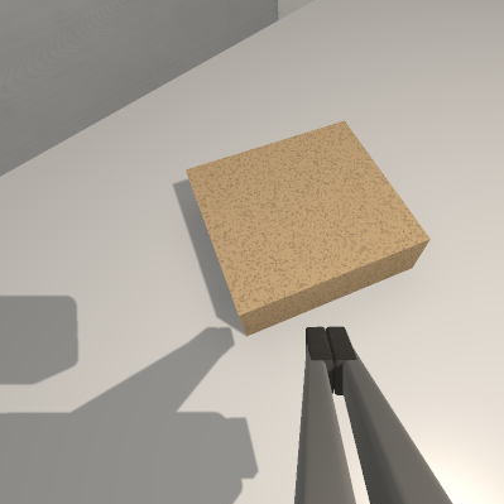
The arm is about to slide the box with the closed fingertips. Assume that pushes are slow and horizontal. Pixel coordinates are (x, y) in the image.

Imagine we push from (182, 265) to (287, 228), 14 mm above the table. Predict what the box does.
It slides along with almost no turn.
